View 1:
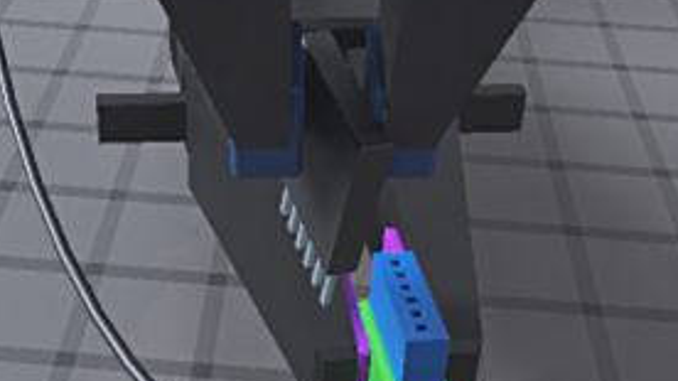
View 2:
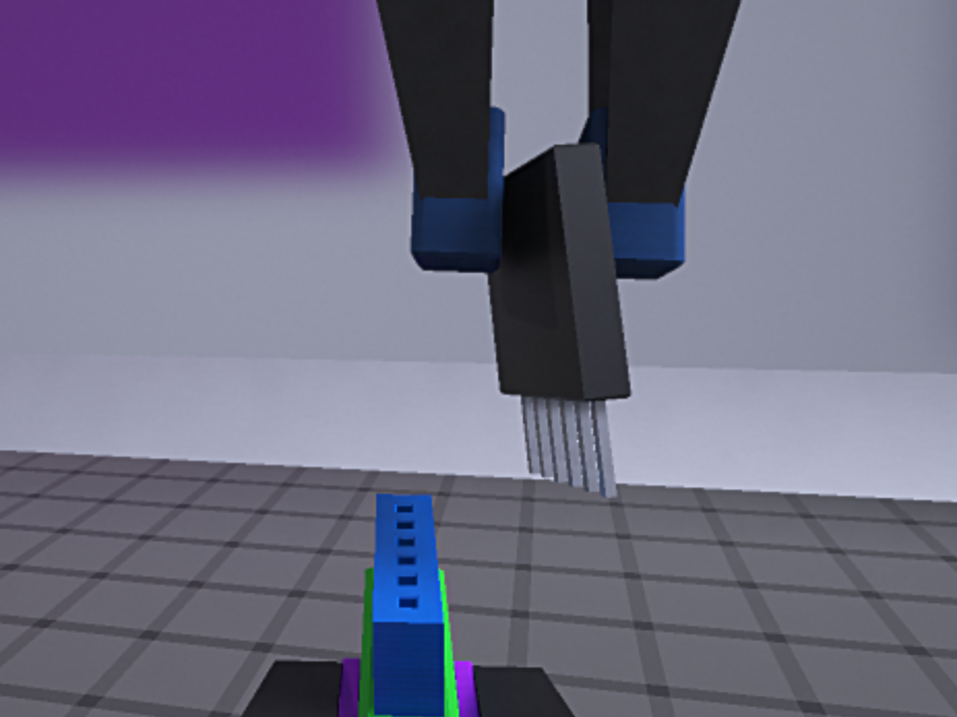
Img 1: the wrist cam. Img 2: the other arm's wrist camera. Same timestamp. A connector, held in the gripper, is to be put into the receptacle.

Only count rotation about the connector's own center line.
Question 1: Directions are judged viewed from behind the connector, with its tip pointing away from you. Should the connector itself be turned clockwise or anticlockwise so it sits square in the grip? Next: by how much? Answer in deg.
Clockwise, 19 deg
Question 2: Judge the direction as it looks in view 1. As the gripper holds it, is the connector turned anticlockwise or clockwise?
Anticlockwise
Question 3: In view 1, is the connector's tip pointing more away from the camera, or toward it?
Away
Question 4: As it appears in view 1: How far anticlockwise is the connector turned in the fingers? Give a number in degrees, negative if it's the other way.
19
